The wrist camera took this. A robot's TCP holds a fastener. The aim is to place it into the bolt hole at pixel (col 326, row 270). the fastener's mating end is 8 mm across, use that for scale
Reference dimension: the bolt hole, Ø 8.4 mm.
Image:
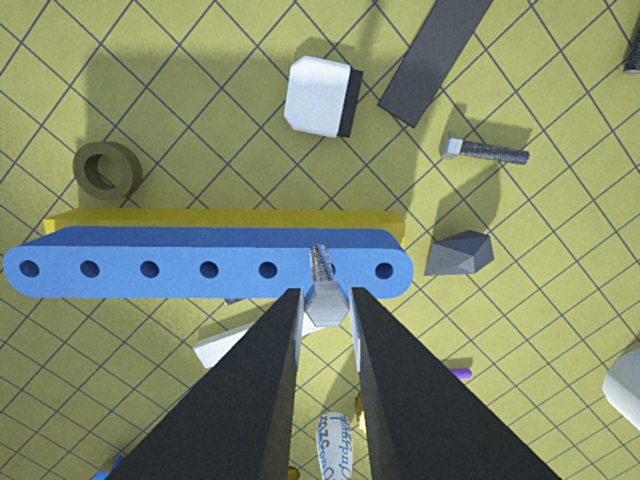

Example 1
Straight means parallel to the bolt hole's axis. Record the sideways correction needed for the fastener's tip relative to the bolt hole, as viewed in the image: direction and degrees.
Right, 2°
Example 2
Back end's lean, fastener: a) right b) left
a
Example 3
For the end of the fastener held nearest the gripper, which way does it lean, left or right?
right
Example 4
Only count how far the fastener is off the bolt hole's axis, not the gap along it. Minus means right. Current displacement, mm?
2.7 mm
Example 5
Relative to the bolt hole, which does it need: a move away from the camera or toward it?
away
